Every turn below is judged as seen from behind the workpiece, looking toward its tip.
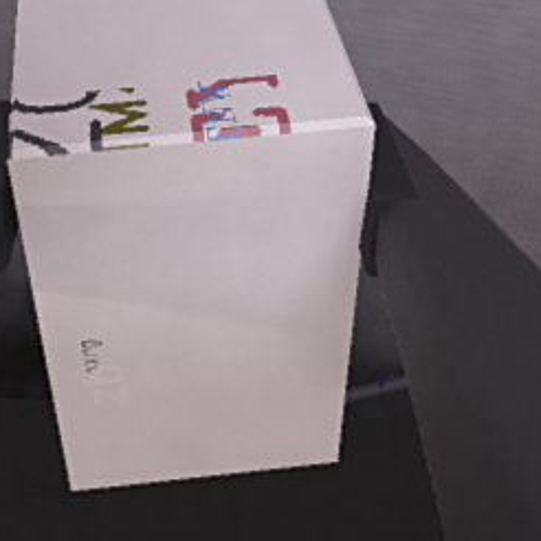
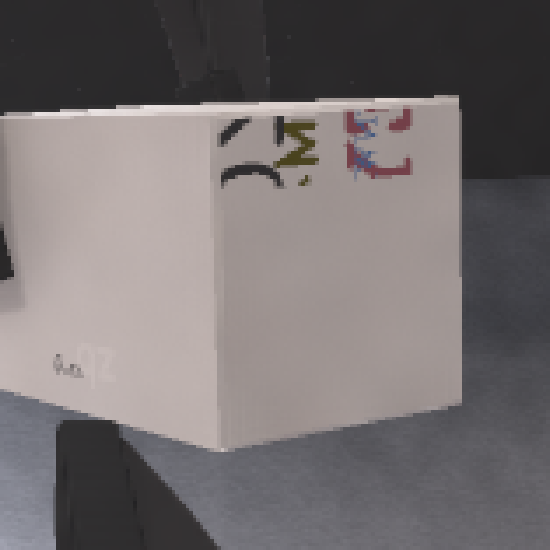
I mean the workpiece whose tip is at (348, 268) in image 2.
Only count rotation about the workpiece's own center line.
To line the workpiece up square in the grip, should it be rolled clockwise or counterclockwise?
clockwise
